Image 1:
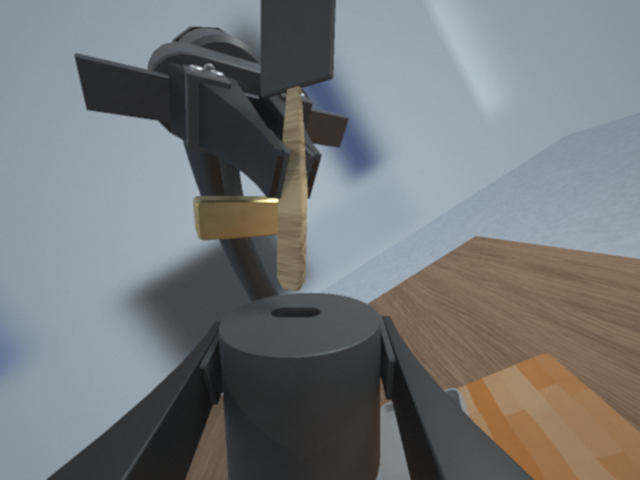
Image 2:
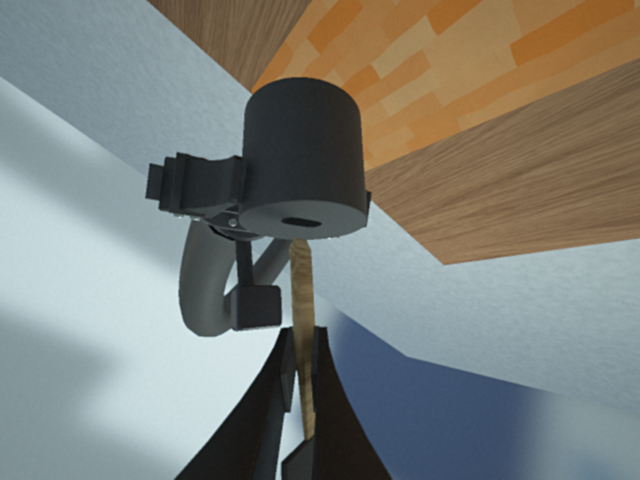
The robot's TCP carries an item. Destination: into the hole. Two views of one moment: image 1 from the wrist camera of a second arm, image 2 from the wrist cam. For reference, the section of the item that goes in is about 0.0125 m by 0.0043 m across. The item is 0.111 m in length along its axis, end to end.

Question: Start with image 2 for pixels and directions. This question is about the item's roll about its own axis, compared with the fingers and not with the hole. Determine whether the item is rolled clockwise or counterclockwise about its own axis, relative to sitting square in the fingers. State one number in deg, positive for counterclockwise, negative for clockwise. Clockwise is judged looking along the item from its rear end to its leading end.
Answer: 26

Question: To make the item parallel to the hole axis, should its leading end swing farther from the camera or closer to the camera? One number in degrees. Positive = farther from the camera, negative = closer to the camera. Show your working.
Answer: If it were straight, the item would be seen about 76° from end-on
It's seen about 78° from end-on
Its rear end leans 78 - 76 = 2° farther from the camera, so its leading end points closer to the camera
=> 2

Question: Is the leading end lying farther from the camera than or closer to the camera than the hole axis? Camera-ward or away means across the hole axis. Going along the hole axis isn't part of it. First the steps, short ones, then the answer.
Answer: Image 2: leading end at [300, 239], hole at [301, 222]
Image 1: leading end at [290, 288], hole at [295, 312]
Let g be the gap along the axis, d the offset away from image 2's camera, and s the offset to the right in image 2
s ≈ -0.7 mm
In image 2 it looks 6.8 mm out along the axis: 0.95 g + 0.3 d = 6.8
In image 1 it looks 8.5 mm out along the axis: 0.94 g - 0.33 d + 0.11 s = 8.5
Solving: g = 8.1 mm, d = -2.9 mm
=> closer

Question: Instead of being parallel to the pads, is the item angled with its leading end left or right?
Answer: left

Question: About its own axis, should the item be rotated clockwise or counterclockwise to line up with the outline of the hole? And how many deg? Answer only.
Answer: 29 degrees counterclockwise

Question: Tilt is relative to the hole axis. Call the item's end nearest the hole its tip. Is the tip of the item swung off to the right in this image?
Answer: No.

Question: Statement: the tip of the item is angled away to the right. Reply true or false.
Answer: false

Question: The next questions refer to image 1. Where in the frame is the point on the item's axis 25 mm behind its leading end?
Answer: [291, 221]

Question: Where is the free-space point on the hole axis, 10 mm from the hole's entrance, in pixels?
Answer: [294, 285]

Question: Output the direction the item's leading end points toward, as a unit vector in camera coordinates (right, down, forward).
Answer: [-0.03, 0.99, 0.11]

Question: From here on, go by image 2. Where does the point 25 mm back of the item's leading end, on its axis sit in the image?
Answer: [303, 302]

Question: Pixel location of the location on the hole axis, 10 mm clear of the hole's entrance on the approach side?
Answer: [302, 245]

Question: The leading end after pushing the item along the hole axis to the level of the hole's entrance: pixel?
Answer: [300, 220]

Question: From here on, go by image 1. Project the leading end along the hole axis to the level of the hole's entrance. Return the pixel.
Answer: [291, 309]

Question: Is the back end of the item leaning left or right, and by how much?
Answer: Right, 3°

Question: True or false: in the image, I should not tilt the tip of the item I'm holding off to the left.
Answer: True

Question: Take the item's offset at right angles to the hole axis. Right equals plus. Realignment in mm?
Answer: 1.6 mm

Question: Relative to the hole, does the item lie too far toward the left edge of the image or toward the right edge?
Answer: It lies too far toward the left edge.
